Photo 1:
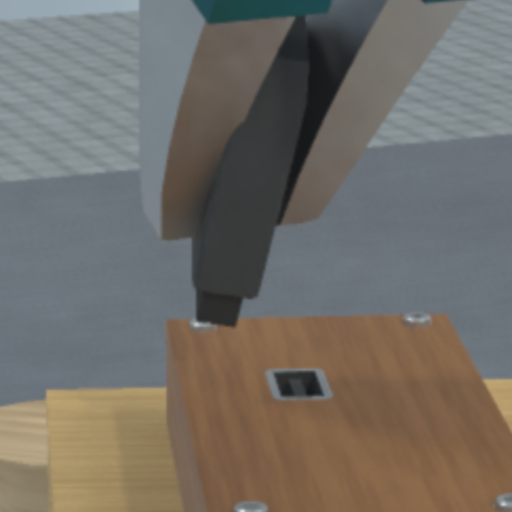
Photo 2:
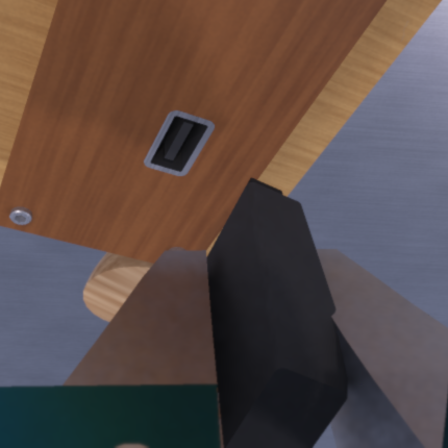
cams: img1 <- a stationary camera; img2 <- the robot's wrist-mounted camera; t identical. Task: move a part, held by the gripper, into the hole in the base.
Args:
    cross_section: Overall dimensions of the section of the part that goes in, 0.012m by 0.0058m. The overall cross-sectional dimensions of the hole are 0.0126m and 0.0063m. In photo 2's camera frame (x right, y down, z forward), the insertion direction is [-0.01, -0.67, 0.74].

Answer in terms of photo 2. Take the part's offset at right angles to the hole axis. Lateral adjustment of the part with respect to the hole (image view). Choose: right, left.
Left
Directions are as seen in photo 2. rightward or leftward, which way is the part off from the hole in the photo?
rightward
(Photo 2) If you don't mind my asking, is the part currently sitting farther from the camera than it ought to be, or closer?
farther
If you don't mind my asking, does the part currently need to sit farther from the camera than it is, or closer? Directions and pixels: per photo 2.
closer
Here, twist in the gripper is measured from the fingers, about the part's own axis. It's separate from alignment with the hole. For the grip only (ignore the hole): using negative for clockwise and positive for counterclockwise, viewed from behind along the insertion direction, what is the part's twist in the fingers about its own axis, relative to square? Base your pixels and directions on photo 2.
-25°
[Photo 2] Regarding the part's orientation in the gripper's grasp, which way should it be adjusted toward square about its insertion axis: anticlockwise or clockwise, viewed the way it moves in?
Anticlockwise
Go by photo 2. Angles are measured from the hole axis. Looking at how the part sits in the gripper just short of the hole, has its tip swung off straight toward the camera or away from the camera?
Its tip has swung 22° away from the camera.
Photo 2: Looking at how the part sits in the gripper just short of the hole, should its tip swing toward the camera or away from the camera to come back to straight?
Its tip should swing 22° toward the camera.
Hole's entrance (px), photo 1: (298, 384)
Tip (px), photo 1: (215, 301)
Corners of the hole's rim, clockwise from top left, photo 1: (272, 371), (315, 370), (324, 396), (281, 397)
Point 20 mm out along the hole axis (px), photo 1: (299, 251)
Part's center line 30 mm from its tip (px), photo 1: (257, 125)
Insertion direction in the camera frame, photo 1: [0.00, 0.94, 0.34]
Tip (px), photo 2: (250, 212)
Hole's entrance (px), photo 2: (178, 144)
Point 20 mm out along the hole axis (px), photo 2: (176, 232)
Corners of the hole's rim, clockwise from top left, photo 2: (175, 115), (208, 125), (181, 172), (149, 162)
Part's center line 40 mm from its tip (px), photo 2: (277, 392)
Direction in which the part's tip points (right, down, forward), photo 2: [0.01, -0.35, 0.94]
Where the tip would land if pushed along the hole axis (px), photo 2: (244, 157)
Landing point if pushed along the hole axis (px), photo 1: (215, 390)
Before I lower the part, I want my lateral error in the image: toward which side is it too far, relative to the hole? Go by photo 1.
The left.
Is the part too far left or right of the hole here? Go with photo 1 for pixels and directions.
left
